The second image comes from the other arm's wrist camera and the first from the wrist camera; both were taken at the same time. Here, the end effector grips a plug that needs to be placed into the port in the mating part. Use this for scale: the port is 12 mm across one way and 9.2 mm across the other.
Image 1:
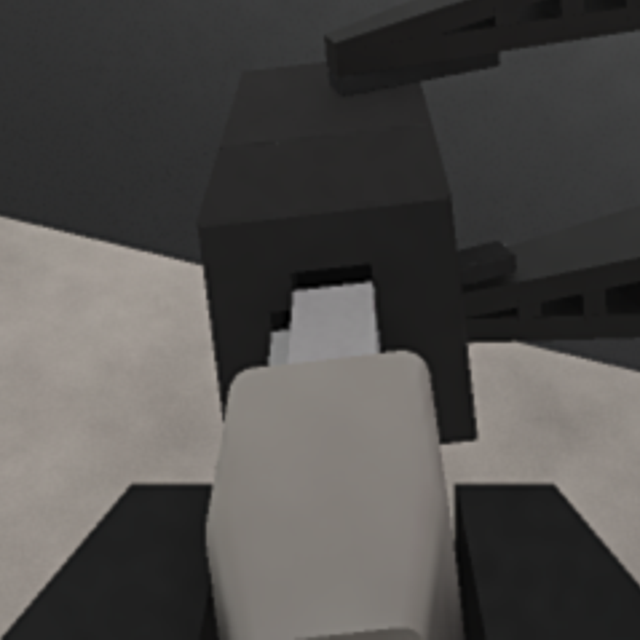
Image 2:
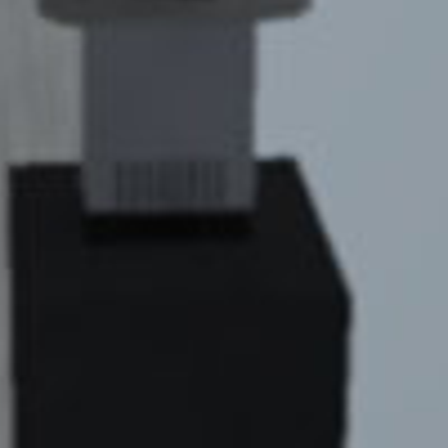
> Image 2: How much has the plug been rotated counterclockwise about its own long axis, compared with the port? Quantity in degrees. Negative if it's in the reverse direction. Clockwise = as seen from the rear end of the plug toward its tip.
0
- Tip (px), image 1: (341, 351)
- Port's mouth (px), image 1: (338, 334)
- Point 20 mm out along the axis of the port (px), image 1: (340, 509)
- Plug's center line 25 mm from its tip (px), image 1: (342, 605)
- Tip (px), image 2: (165, 192)
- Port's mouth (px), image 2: (166, 220)
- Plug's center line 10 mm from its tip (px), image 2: (166, 60)
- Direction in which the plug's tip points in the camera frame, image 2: [0.01, 0.96, 0.28]
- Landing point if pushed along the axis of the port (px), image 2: (165, 222)
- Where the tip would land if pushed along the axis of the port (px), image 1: (340, 335)
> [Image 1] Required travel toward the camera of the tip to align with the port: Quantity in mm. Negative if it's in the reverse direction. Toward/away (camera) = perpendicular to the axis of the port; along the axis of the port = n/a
0.0
